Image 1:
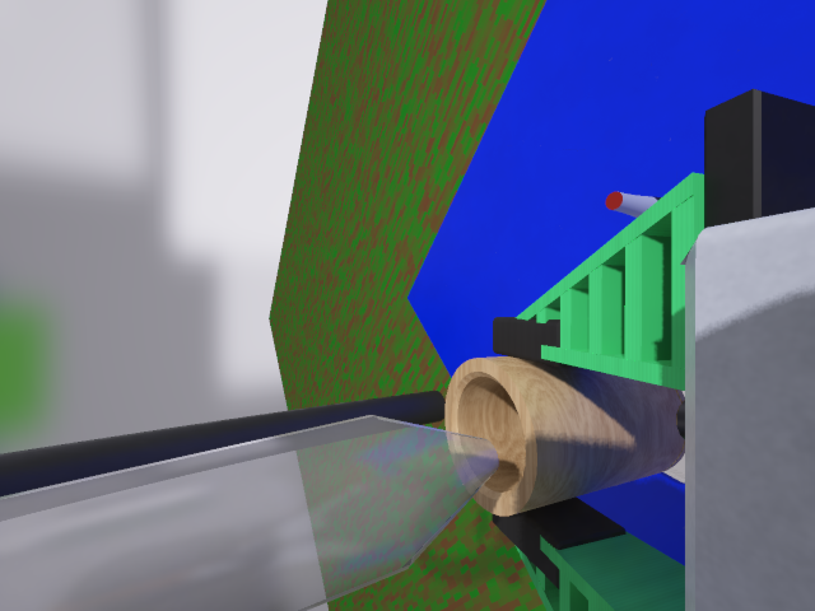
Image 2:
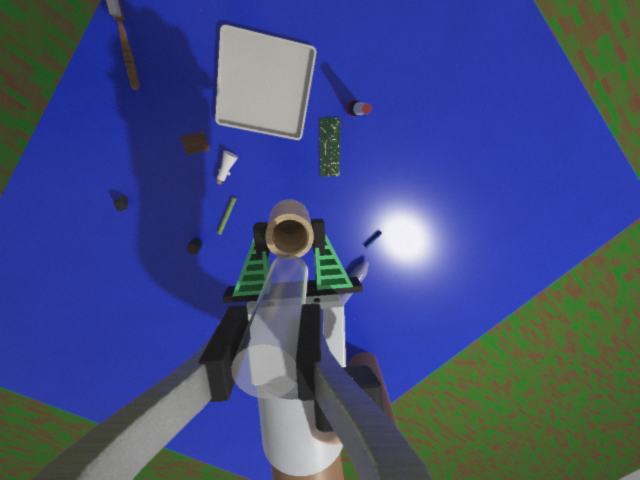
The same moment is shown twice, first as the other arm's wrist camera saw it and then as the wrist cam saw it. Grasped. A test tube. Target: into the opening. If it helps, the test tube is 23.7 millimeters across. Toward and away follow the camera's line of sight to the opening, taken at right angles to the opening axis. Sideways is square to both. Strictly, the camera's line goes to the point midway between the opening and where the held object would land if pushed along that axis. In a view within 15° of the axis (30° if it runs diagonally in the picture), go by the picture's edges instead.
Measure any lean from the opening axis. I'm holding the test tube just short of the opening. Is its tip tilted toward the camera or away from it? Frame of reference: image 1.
Toward the camera.
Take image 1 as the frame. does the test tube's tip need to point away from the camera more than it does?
yes
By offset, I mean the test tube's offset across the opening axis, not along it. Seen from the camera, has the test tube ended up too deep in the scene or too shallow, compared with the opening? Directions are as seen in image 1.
Too shallow
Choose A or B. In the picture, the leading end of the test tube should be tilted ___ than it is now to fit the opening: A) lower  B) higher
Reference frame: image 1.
A
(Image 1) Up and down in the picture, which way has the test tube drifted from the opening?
Down
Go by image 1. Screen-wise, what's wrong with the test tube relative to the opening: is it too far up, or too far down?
It's too far down on the screen.
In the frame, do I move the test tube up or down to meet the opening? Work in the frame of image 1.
up
